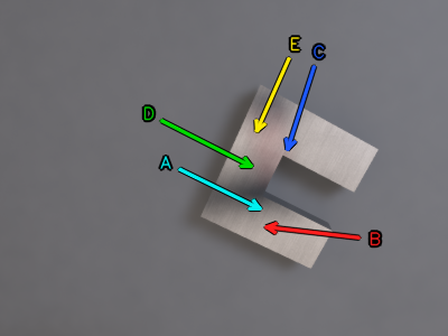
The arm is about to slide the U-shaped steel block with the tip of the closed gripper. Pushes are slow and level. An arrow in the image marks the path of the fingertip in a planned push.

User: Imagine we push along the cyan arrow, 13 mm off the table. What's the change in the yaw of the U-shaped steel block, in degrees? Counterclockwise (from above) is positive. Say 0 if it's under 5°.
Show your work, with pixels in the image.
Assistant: The push goes from (179, 169) to (259, 208).
In the image, it goes mostly right.
The center of mass is at (281, 178).
The push's line passes below the center of mass.
Pushing right, below the center of mass, turns it counterclockwise.
Answer: 30
